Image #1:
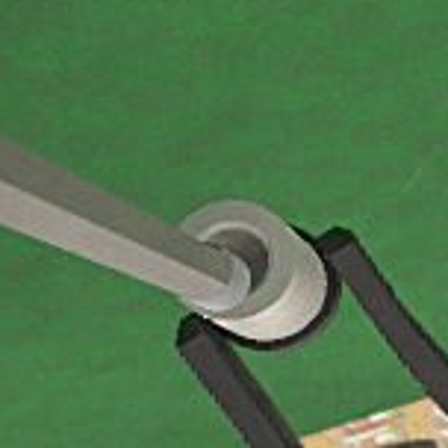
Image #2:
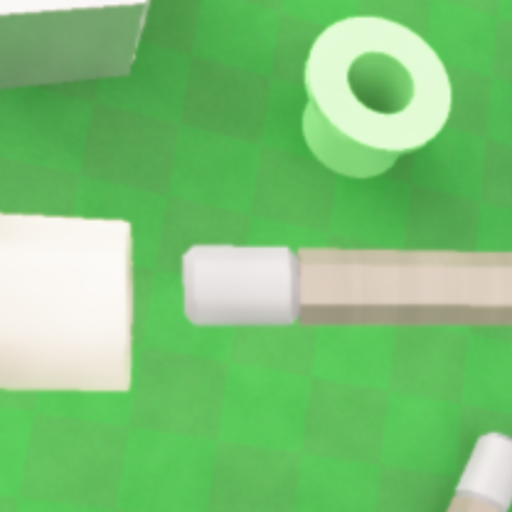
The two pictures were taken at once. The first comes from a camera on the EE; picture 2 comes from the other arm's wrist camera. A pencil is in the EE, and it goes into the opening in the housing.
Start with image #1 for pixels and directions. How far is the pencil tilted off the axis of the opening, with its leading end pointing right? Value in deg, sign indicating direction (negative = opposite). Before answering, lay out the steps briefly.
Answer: Leading end at x=221, y=282
50 mm back along its center line: x=89, y=221
If it were straight, that would be at x=102, y=208
The difference has a component of 12.4 px left
At about 10.25 px/mm, that's 12.4 / 10.25 = 1.2 mm
Its rear end leans asin(1.2 / 50) = 1° that way, so its leading end points right
Answer: +1
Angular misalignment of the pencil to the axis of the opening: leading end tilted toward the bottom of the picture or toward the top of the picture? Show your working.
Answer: Leading end at x=221, y=282
50 mm back along its center line: x=89, y=221
If it were straight, that would be at x=102, y=208
The difference has a component of 13.2 px toward the bottom of the picture
At about 9.32 px/mm, that's 13.2 / 9.32 = 1.4 mm
Its rear end leans asin(1.4 / 50) = 2° that way, so its leading end points toward the top of the picture
Answer: Up
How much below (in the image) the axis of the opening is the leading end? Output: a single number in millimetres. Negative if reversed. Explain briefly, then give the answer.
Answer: Leading end at x=221, y=282, opening at x=231, y=260
Gap along the axis ≈ 5.4 mm
Pushed straight in, it lands at x=231, y=288
Its miss has a component of 28.2 px toward the bottom of the picture
Scale that way ≈ 7.02 px/mm
Offset = 28.2 / 7.02 = 4.0 mm
Answer: +4.0
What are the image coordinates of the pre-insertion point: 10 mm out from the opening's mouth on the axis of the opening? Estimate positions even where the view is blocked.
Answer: x=213, y=247
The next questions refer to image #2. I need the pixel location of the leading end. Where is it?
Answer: x=184, y=285
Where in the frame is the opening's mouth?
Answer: x=128, y=307
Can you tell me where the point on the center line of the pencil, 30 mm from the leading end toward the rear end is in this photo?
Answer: x=477, y=288
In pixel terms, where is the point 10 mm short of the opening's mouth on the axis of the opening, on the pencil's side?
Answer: x=231, y=311
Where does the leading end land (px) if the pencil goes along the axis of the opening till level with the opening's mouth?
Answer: x=126, y=283
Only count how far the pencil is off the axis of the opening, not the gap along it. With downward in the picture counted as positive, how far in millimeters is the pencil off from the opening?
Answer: -2.4 mm
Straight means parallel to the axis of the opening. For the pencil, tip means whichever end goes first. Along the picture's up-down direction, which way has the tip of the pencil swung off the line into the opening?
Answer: Downward
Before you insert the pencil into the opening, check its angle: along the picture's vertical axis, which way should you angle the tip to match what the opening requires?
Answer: Up
